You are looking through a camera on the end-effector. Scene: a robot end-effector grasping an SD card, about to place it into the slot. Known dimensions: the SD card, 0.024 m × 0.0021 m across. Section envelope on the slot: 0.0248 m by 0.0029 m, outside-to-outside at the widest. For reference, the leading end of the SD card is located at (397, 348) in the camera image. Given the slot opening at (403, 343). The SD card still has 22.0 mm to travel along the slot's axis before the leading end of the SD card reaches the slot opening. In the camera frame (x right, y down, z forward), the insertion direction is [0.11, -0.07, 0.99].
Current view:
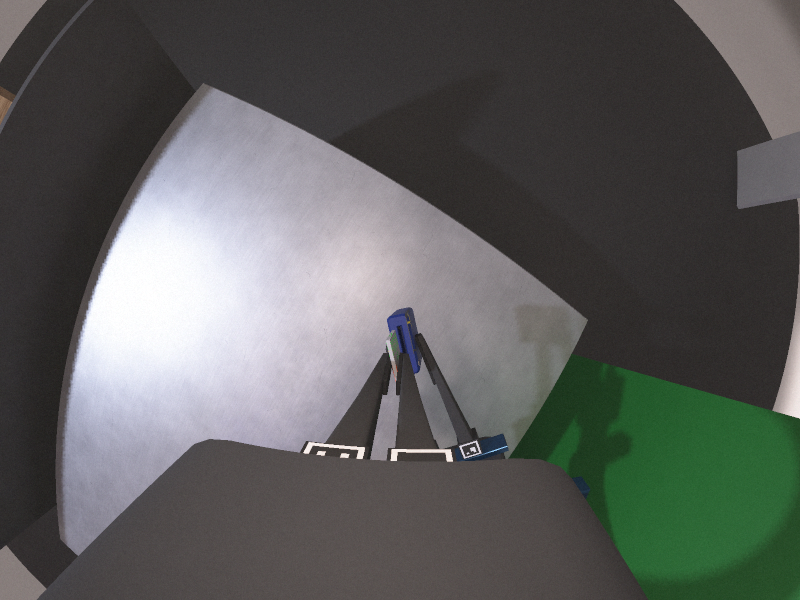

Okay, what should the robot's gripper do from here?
Swing the SD card's back end 2.3 deg left, pivoting on its leading end. Move the SD card 1 mm right and 1 mm toward the bottom of the picture. Then guide it straight in.
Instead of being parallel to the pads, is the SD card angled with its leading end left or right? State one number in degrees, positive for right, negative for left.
2.1
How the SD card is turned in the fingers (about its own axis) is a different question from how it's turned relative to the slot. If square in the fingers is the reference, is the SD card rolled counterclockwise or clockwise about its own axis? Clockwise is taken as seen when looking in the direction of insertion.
counterclockwise
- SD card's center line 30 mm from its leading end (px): (393, 361)
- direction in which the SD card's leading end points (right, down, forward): [0.07, -0.07, 1.00]
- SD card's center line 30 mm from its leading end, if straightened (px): (391, 361)
